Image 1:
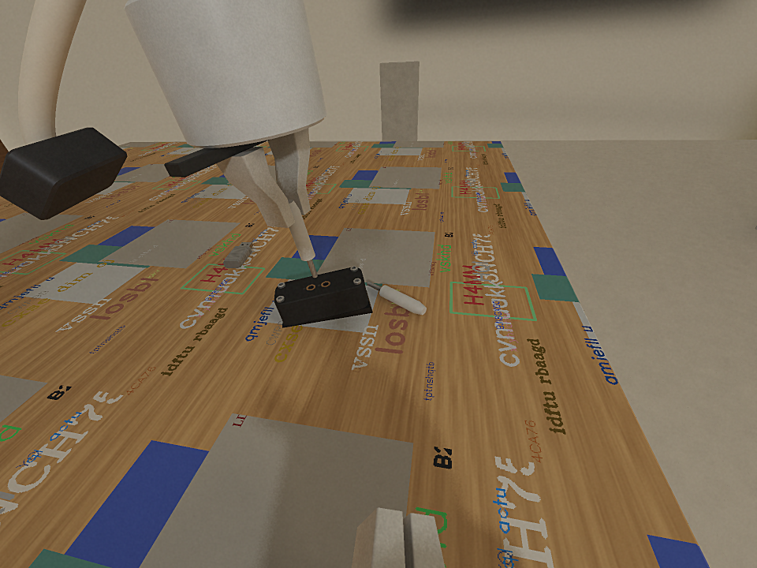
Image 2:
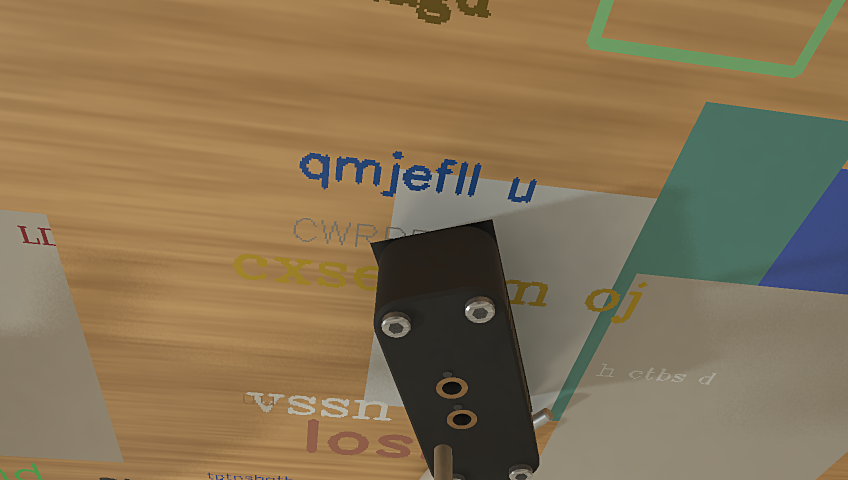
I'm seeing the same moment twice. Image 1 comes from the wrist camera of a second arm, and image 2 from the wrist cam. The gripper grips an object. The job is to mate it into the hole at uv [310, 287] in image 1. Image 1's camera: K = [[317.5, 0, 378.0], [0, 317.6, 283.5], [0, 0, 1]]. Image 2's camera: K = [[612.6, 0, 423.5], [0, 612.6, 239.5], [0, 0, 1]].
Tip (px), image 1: (315, 276)
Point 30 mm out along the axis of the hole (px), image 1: (299, 254)
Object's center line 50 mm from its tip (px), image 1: (293, 216)
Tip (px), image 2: (443, 448)
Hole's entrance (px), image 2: (451, 388)
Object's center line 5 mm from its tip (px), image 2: (443, 467)
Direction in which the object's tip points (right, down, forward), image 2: [0.01, -0.56, 0.83]
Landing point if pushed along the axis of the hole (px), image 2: (441, 407)
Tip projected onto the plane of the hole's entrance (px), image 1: (319, 288)
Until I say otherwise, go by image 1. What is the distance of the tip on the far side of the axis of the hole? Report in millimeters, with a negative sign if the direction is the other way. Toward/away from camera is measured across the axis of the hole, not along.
-4.6
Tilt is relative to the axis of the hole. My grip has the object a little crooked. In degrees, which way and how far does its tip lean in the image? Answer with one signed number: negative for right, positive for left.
-2°
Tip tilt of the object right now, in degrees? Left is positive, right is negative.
-2°
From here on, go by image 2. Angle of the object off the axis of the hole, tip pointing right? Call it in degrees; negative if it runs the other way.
1
